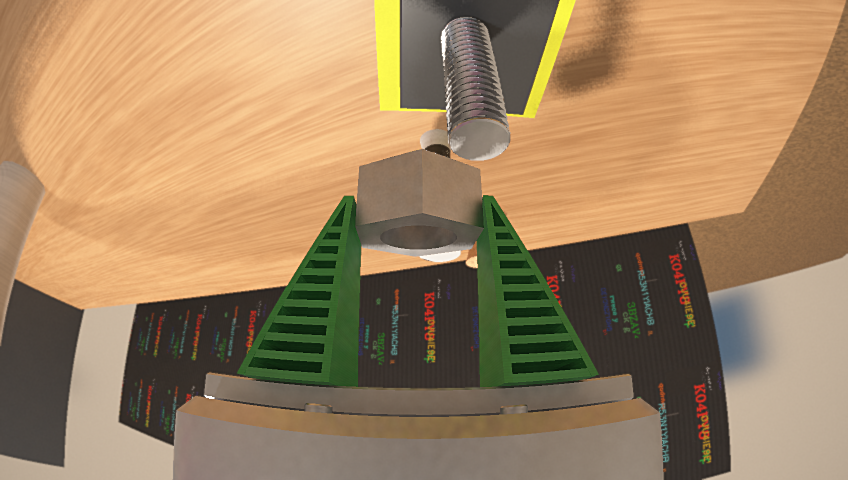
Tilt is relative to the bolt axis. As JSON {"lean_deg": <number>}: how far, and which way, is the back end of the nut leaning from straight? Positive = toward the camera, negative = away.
{"lean_deg": -9}
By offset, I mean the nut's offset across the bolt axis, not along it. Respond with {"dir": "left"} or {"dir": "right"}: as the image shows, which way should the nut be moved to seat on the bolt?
{"dir": "right"}
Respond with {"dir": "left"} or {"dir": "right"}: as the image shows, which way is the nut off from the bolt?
{"dir": "left"}
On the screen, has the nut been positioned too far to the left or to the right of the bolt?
It has been positioned too far to the left.
